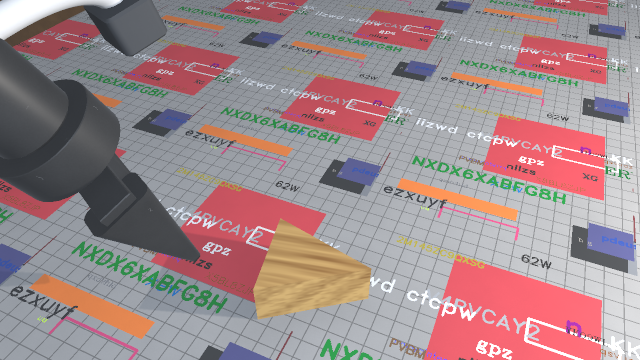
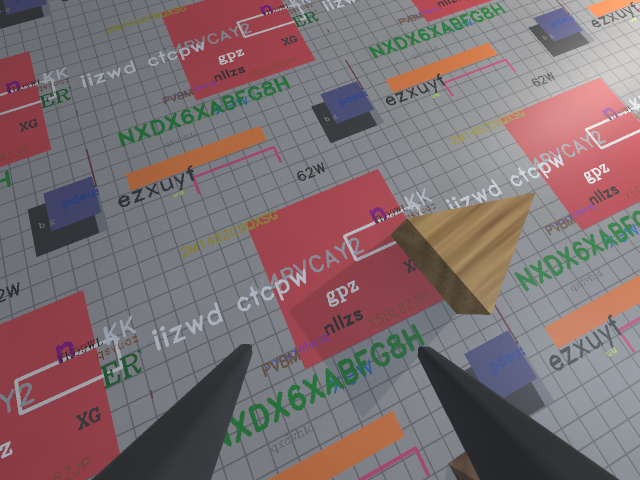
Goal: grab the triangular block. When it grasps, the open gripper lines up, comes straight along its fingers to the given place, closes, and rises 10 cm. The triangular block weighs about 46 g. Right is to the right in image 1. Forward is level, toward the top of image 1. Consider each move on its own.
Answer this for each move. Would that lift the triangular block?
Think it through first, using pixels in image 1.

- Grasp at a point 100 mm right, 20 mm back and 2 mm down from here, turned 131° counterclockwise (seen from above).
Open fingertips: [299, 291] and [318, 206]
Their height above the table: 41 mm
Way in: clear.
Between the pads: nothing. They close 7 mm short of it.
Answer: No.

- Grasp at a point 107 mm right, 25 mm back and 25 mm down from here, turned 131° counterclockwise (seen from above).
Open fingertips: [310, 319] and [327, 233]
Their height above the table: 18 mm
Way in: clear.
The fingers overlap it by 19 mm from their tips.
Width at the pads: 33 mm
Once gripped, the pads press on it about 25° from head-on.
Weight: about 46 g
Center of mass: [302, 272]
The pads can hold that.
Answer: Yes.

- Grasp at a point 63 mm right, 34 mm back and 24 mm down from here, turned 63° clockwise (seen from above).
Open fingertips: [226, 327] and [279, 243]
Their height above the table: 19 mm
Way in: a finger hits the triangular block at [277, 226].
Answer: No.

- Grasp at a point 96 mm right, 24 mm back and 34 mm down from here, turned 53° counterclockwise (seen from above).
Open fingertips: [250, 283] and [356, 276]
Their height above the table: 9 mm
Way in: a finger hits the triangular block at [360, 270].
Answer: No.

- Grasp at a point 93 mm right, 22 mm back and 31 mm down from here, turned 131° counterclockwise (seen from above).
Open fingertips: [289, 321] and [309, 236]
Their height above the table: 12 mm
Way in: clear.
The fingers overlap it by 25 mm from their tips.
Width at the pads: 45 mm
Once gripped, the pads press on it about 25° from head-on.
Weight: about 46 g
Center of mass: [302, 272]
The pads can hold that.
Answer: Yes.
